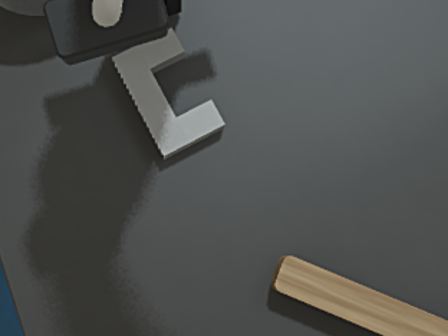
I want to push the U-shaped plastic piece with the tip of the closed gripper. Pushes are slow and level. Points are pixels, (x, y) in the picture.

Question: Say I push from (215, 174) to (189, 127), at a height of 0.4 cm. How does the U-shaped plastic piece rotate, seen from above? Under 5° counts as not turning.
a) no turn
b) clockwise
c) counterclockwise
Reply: a
